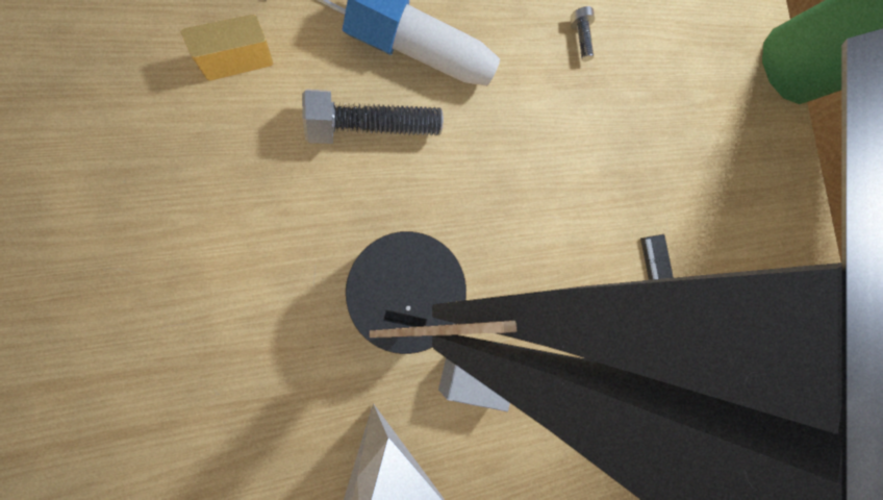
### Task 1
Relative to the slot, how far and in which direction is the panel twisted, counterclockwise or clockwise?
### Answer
It's twisted 15° counterclockwise.

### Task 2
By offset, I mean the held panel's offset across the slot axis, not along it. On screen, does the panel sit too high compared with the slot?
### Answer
No

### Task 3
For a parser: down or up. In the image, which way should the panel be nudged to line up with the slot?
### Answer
up

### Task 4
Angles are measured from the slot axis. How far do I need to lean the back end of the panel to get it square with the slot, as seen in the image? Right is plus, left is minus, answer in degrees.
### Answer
-19°

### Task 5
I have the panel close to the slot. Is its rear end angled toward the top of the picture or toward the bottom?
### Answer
Top

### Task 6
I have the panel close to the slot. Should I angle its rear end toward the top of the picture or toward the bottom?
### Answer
Bottom

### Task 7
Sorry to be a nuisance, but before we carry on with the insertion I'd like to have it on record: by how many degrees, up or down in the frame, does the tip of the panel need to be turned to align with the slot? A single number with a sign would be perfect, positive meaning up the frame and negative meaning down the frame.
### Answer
+7°

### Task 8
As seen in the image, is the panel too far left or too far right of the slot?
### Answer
Too far left

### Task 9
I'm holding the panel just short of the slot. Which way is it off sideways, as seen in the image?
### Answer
Left.
